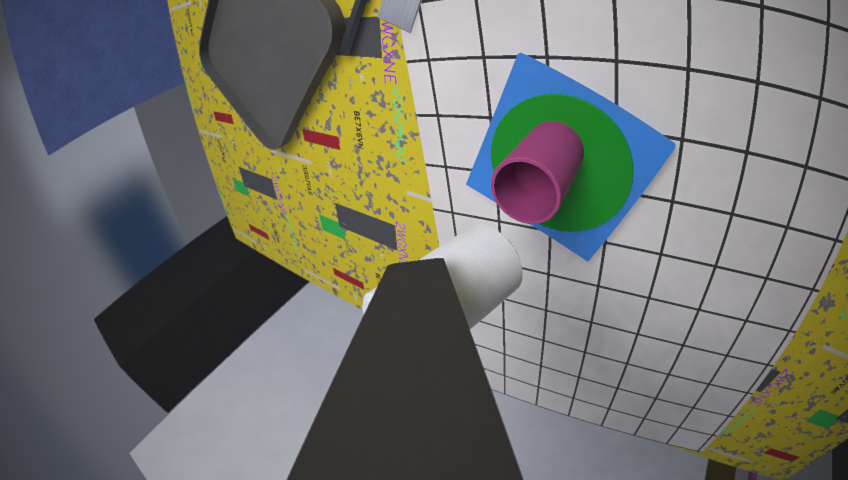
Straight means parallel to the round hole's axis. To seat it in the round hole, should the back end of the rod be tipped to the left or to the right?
right
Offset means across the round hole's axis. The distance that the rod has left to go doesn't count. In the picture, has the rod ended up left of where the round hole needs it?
No
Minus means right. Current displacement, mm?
-5.5 mm
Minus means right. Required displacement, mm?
5.5 mm
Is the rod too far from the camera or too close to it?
Too far from the camera, by 3.9 mm.
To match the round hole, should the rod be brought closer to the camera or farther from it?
Closer
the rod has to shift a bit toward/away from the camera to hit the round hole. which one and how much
toward, 3.9 mm
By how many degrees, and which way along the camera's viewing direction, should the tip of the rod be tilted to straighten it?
6° away from the camera
